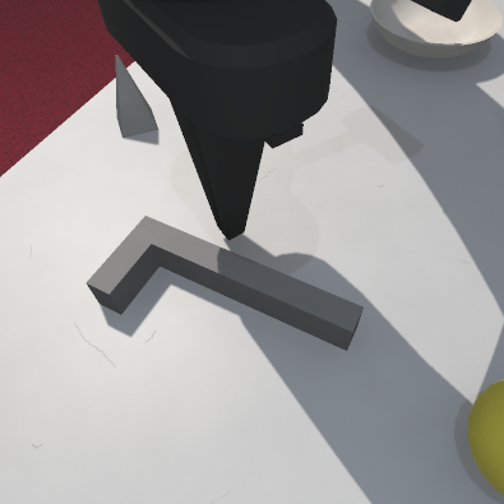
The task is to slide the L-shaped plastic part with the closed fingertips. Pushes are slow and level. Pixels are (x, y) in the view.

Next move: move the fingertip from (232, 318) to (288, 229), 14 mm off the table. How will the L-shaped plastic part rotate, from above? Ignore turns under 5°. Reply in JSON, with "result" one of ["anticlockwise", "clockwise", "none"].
{"result": "anticlockwise"}
